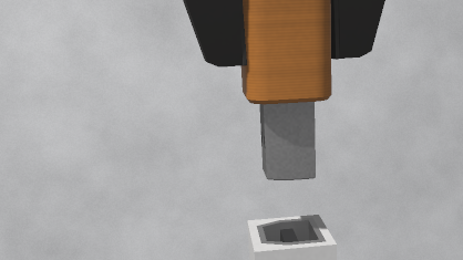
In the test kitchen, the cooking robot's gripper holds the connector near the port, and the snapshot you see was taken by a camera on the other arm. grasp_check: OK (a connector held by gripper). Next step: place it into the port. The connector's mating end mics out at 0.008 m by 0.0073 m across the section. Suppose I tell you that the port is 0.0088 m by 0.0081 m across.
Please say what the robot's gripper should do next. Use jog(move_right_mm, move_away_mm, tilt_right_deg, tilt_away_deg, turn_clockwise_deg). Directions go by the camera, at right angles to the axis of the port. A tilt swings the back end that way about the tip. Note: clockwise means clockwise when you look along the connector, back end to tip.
jog(-0.1, 0.0, 0, 0, 0)
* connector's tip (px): (287, 173)
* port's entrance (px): (289, 231)
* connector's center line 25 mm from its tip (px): (282, 5)
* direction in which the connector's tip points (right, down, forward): [0.03, 0.95, 0.30]
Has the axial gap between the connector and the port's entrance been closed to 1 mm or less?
no
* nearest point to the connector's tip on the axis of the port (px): (287, 173)
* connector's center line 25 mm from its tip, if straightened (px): (282, 5)
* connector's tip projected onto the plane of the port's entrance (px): (289, 231)
